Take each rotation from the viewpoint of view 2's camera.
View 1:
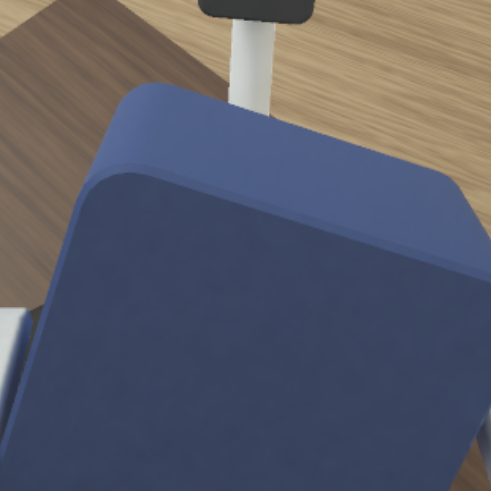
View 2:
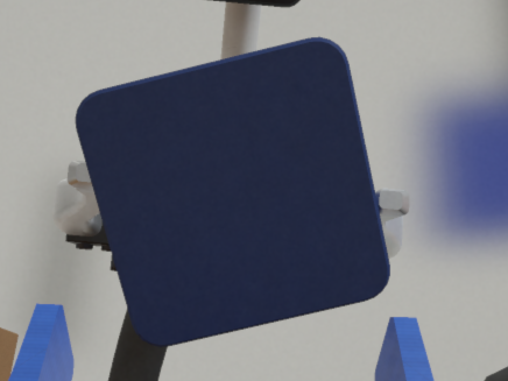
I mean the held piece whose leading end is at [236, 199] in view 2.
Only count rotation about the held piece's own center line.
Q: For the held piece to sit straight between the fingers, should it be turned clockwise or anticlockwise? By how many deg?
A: Clockwise, 19°
